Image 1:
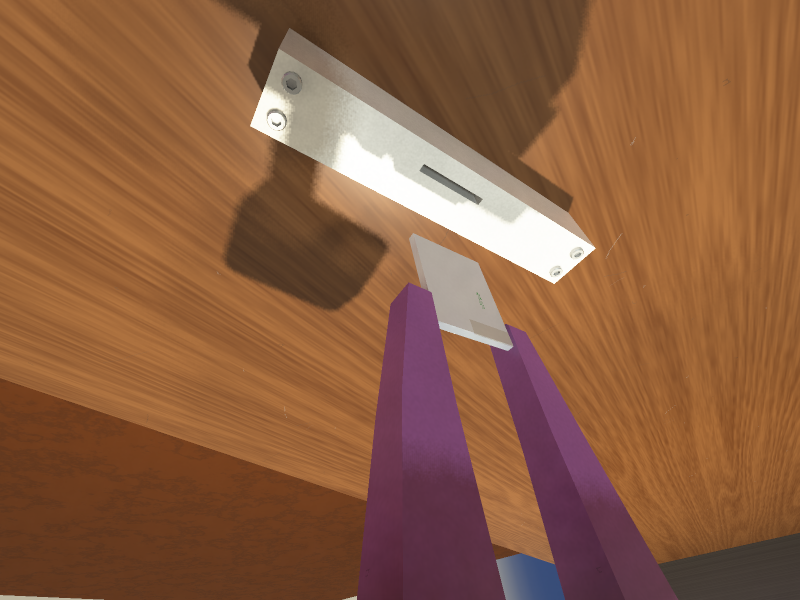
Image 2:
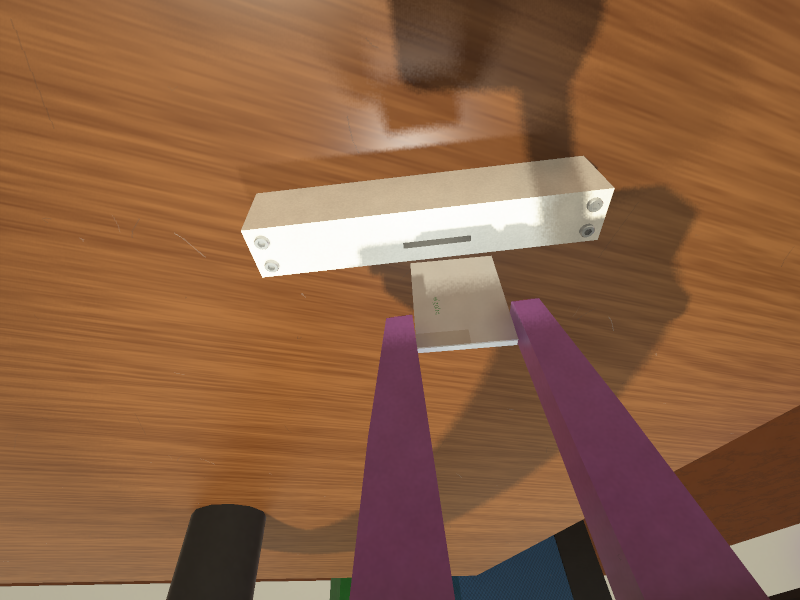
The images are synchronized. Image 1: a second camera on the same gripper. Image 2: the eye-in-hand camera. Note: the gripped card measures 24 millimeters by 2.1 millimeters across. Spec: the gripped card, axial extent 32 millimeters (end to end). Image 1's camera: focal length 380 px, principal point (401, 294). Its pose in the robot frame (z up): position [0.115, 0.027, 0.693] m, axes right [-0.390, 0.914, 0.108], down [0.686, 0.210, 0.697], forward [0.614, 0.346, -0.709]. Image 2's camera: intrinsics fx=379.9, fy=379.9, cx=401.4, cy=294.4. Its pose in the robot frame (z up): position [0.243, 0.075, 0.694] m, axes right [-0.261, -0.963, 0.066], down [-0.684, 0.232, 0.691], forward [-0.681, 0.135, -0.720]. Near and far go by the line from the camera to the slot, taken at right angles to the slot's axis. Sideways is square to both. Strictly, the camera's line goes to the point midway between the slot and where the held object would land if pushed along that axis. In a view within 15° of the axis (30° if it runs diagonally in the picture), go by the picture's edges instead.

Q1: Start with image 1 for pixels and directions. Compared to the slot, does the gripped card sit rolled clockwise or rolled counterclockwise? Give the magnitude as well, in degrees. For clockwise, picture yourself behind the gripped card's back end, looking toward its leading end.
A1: 0°
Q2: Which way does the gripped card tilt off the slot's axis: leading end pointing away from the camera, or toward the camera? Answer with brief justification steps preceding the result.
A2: If it were straight, the gripped card would be seen about 40° from end-on
It's seen about 41° from end-on
Its back end leans 41 - 40 = 1° away from the camera, so its leading end points toward the camera
Answer: Toward
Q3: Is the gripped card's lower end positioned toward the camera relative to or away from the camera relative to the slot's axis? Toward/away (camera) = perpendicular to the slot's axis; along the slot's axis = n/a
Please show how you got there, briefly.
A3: Image 1: leading end at (444, 250), slot at (452, 185)
Image 2: leading end at (450, 261), slot at (437, 242)
Let g be the gap along the axis, d the offset away from image 1's camera, and s the offset to the right in image 1
s ≈ -8.7 mm
In image 1 it looks 15.9 mm out along the axis: 0.52 g + 0.85 d + 0.06 s = 15.9
In image 2 it looks 6.6 mm out along the axis: 0.6 g - 0.56 d + 0.57 s = 6.6
Solving: g = 23.7 mm, d = 4.8 mm
Answer: Away
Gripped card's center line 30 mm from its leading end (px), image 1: (472, 330)
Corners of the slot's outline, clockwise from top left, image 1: (423, 163), (483, 199), (478, 205), (419, 170)
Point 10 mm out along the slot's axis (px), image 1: (459, 201)
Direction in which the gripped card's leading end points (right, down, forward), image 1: [-0.14, -0.71, 0.69]
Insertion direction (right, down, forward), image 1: [-0.11, -0.70, 0.71]
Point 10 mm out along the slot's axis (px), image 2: (440, 259)
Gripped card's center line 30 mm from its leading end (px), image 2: (465, 340)
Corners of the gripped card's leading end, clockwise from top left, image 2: (410, 262), (491, 255), (490, 260), (410, 268)
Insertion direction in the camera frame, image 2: [-0.07, -0.69, 0.72]
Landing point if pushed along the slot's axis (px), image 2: (439, 218)
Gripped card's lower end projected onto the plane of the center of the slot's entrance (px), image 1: (431, 207)
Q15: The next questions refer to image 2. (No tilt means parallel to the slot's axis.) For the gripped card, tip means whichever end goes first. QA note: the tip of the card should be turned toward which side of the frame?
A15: Left
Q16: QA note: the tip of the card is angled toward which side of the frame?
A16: Right
